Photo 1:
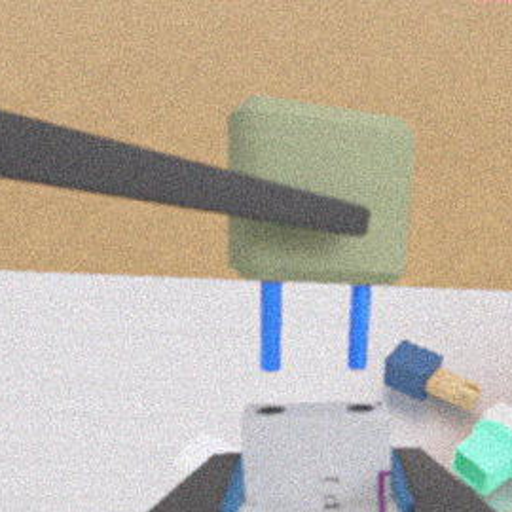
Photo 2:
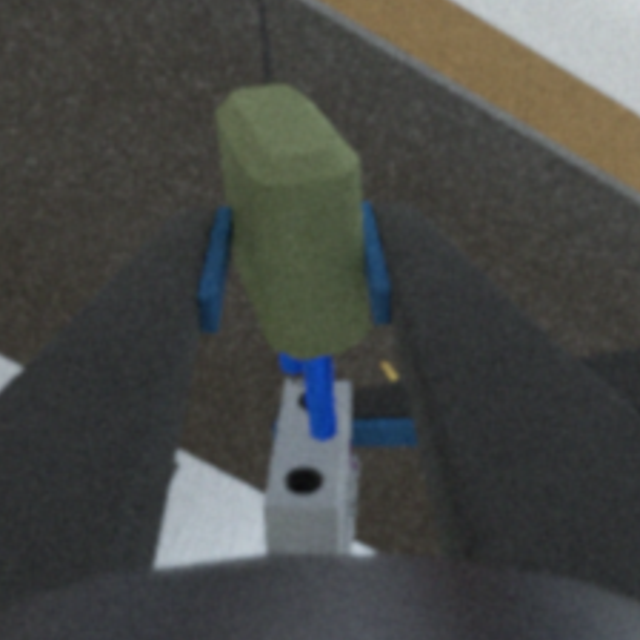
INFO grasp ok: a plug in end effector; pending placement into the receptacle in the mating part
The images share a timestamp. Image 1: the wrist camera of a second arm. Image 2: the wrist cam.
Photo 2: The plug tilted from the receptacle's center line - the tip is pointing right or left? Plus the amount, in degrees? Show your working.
Tip at (308, 399)
30 mm back along its center line: (291, 233)
If it were straight, that would be at (303, 240)
The difference has a component of 11.8 px left
At about 6.83 px/mm, that's 11.8 / 6.83 = 1.7 mm
Its back end leans asin(1.7 / 30) = 3° that way, so its tip points right
Final answer: right, 3°
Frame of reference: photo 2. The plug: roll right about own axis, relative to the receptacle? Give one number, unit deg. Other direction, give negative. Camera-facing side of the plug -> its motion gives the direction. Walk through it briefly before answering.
Across its tip, its midline runs from (295, 402) to (320, 396)
Matched to the receptacle, that would run from (295, 399) to (321, 399)
So it's rolled about 20° right
Final answer: 20
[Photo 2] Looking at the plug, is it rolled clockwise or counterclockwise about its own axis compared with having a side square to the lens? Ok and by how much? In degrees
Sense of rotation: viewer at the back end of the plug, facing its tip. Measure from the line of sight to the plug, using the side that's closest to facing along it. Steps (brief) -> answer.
Across its tip, its midline runs from (295, 402) to (320, 396)
Square to the camera, that would run from (295, 401) to (321, 398)
So it's rolled about 11° counterclockwise
Final answer: counterclockwise, 11°
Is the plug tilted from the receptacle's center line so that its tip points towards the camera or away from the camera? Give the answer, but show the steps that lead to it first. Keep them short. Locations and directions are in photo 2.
If it were straight, the plug would be seen about 49° from end-on
It's seen about 54° from end-on
Its back end leans 54 - 49 = 5° away from the camera, so its tip points towards the camera
Final answer: towards
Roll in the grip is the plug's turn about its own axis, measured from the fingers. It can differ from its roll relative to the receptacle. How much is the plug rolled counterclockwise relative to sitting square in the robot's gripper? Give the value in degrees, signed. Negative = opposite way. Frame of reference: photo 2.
14
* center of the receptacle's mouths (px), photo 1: (315, 409)
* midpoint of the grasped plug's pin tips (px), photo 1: (314, 370)
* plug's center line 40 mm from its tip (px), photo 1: (322, 159)
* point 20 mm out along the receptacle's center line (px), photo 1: (312, 313)
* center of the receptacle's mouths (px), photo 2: (309, 438)
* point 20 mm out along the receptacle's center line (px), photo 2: (306, 341)
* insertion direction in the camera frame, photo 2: [-0.01, 0.86, 0.51]
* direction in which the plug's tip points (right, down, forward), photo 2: [0.05, 0.89, 0.44]
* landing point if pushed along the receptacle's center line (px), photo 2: (309, 438)
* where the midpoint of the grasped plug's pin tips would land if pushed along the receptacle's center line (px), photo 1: (315, 409)
